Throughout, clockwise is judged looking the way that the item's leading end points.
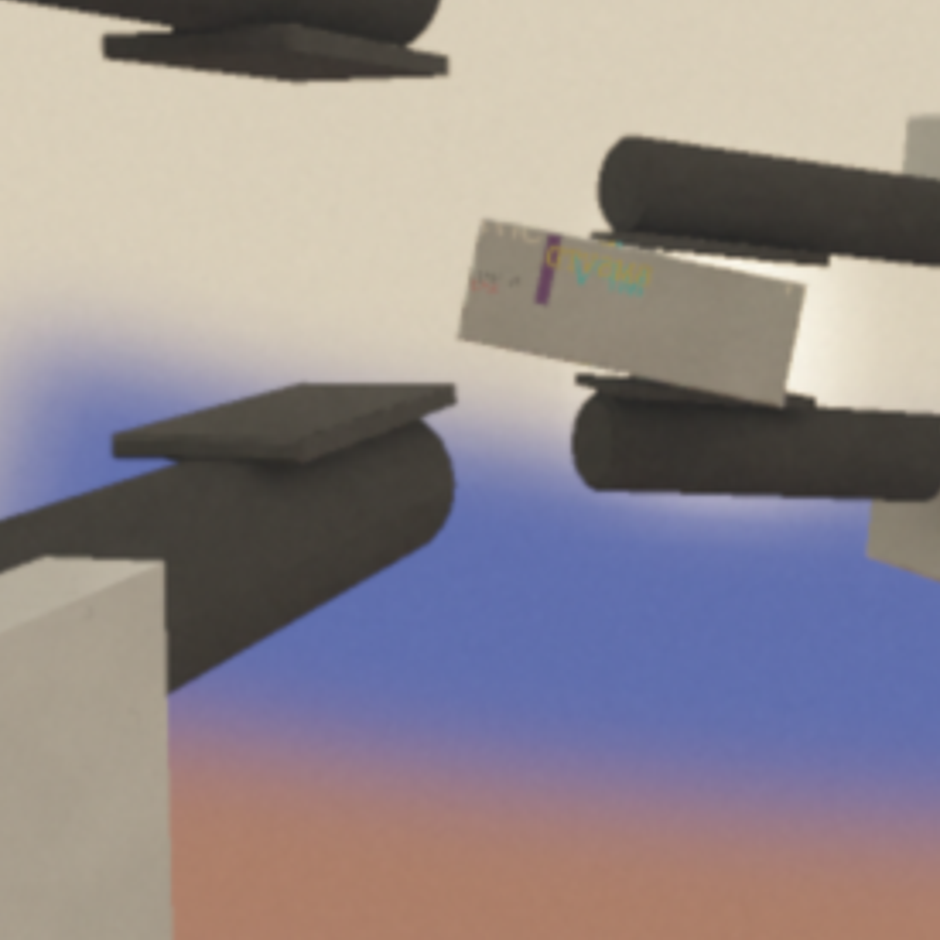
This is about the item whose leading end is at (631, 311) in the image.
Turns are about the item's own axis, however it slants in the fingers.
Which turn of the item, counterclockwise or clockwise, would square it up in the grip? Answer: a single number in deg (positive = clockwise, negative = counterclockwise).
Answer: 6

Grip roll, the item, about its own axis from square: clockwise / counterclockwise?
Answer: Counterclockwise
